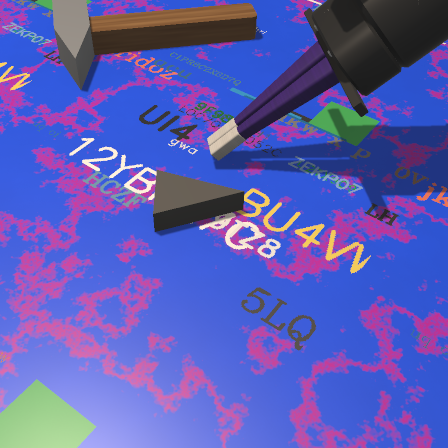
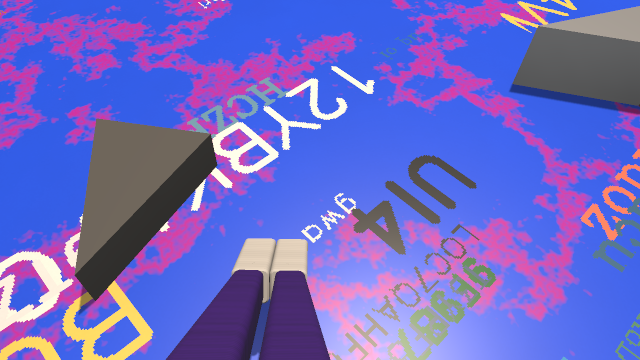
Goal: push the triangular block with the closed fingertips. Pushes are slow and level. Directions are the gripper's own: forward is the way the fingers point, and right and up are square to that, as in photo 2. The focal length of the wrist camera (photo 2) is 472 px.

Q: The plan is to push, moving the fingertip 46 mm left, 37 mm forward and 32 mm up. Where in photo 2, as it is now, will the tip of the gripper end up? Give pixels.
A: (166, 140)

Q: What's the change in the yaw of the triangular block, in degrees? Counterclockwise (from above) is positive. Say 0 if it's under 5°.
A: 34
